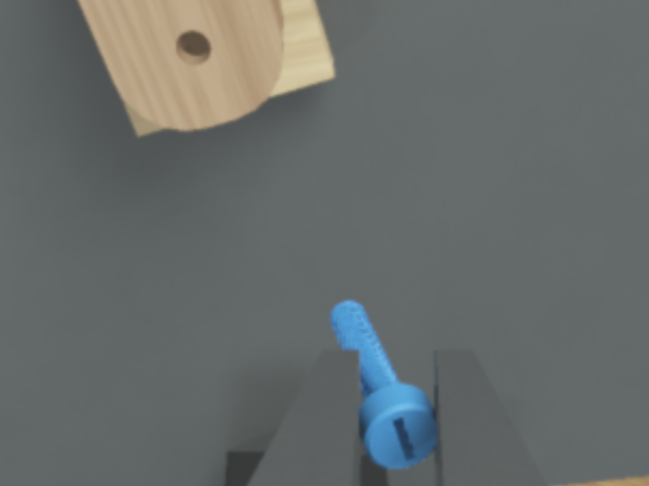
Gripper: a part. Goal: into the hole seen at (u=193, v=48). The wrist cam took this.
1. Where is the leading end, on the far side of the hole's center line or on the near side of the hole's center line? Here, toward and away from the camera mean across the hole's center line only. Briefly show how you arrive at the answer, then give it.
Leading end at [346, 316], hole at [193, 48]
Gap along the axis ≈ 73.4 mm
Pushed straight in, it lands at [329, 120]
Its miss has a component of 62.0 px to the far side
Scale that way ≈ 5.26 px/mm
Offset = 62.0 / 5.26 = 11.8 mm
=> Far side

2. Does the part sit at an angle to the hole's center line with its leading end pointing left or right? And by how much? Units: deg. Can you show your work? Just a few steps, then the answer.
Leading end at [346, 316]
20 mm back along its center line: [384, 396]
If it were straight, that would be at [354, 397]
The difference has a component of 30.0 px right
At about 8.02 px/mm, that's 30.0 / 8.02 = 3.7 mm
Its tail end leans asin(3.7 / 20) = 11° that way, so its leading end points left
=> Left, 11 degrees

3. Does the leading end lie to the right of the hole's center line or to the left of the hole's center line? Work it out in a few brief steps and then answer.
Leading end at [346, 316], hole at [193, 48]
Gap along the axis ≈ 73.4 mm
Pushed straight in, it lands at [329, 120]
Its miss has a component of 138.9 px right
Scale that way ≈ 5.44 px/mm
Offset = 138.9 / 5.44 = 25.5 mm
=> Right

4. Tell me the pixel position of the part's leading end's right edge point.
[363, 315]

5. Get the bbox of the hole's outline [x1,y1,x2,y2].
[175, 30, 211, 65]

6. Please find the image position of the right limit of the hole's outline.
[211, 49]

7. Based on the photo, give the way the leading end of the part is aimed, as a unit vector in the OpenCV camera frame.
[-0.27, -0.55, 0.79]
